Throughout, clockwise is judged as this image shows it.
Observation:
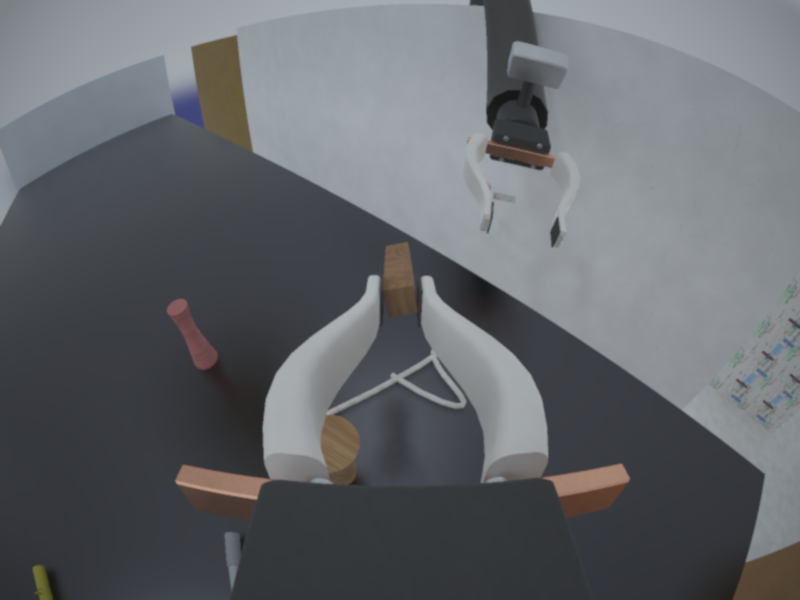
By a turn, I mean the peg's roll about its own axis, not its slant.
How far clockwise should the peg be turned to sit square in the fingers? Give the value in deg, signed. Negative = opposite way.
+12.0
